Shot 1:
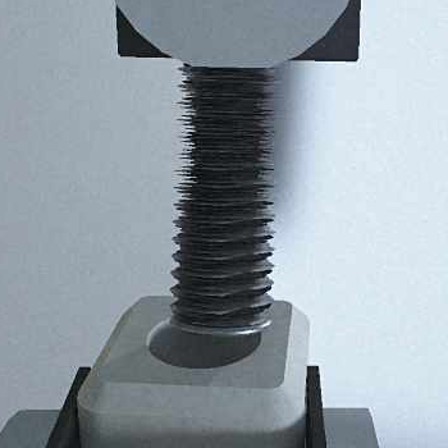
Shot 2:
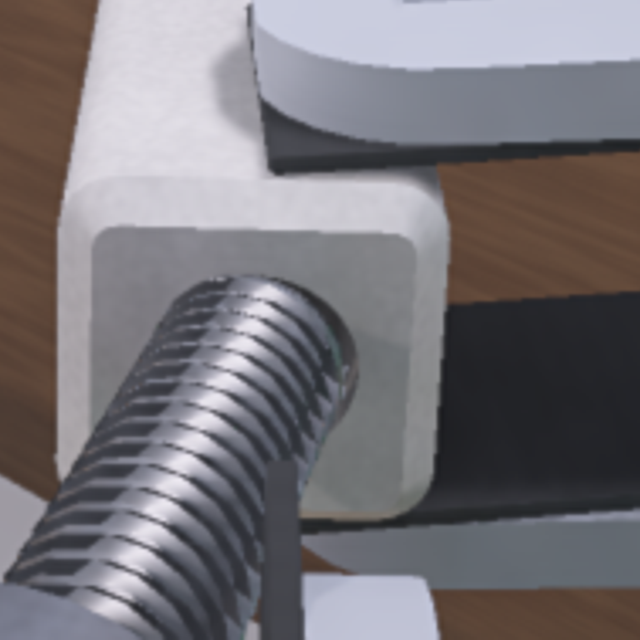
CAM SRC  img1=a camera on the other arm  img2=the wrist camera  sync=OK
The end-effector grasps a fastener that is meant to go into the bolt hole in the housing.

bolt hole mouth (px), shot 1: (204, 337)
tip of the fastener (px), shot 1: (220, 324)
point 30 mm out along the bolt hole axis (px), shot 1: (198, 20)
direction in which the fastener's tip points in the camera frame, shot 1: [-0.03, 1.00, -0.01]
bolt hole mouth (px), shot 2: (251, 371)
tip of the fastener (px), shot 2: (252, 358)
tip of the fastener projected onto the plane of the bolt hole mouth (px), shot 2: (252, 343)
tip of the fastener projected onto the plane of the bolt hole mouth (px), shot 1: (221, 337)
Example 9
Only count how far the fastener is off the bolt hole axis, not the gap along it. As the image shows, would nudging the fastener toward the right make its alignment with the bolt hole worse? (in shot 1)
Yes
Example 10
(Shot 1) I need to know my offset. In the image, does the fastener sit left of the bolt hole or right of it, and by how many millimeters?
Right of it, 2 mm
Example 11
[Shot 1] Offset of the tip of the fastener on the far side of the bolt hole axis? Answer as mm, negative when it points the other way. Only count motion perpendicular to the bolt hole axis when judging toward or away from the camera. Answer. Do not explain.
0
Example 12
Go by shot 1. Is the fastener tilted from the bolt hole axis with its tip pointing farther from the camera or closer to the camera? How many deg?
15.3° closer
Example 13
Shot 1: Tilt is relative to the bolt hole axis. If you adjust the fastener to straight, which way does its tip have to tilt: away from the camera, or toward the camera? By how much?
Away from the camera, 15.3 degrees
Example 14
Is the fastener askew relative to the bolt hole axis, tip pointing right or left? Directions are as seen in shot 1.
left
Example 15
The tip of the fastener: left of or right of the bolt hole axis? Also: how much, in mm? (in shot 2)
0 mm
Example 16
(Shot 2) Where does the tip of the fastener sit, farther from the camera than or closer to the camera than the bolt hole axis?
closer
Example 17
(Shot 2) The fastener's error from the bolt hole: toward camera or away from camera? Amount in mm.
Toward camera, 2 mm.
